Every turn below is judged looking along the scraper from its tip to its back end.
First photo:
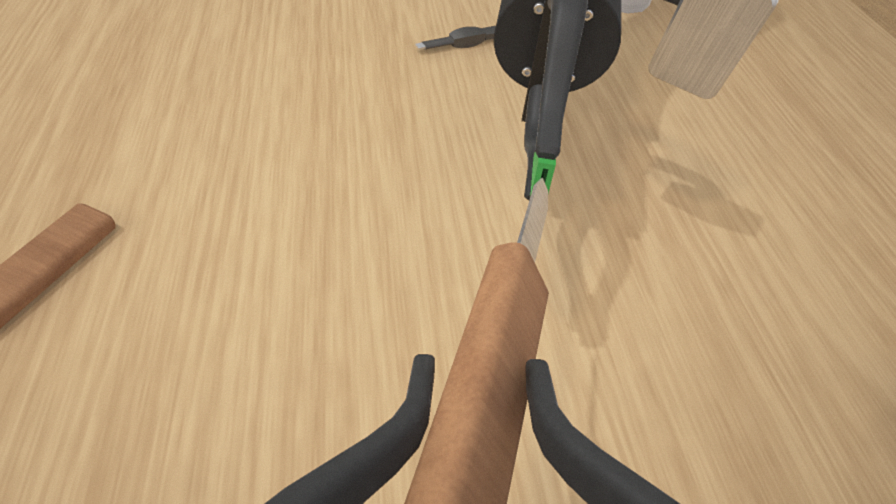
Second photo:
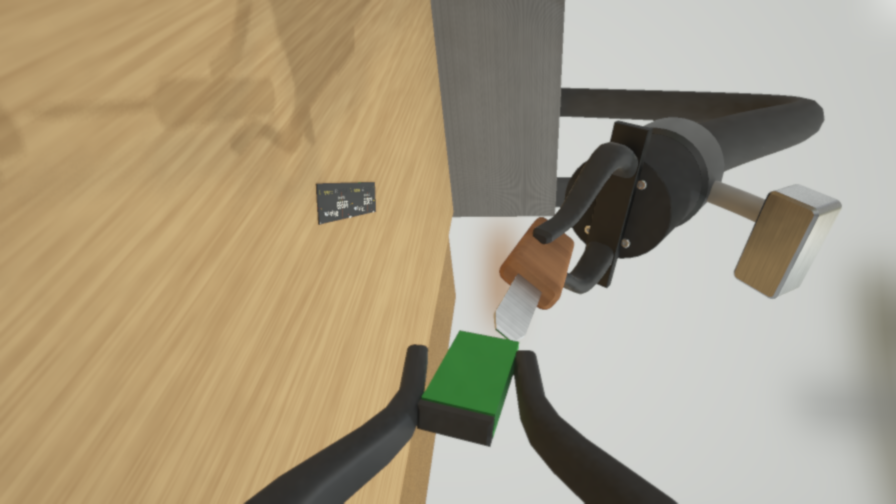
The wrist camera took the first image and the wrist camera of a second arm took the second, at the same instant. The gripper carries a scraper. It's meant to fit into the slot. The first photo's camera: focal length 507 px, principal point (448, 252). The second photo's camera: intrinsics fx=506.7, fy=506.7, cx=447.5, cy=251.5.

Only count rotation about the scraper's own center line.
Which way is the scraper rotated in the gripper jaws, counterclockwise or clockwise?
Clockwise
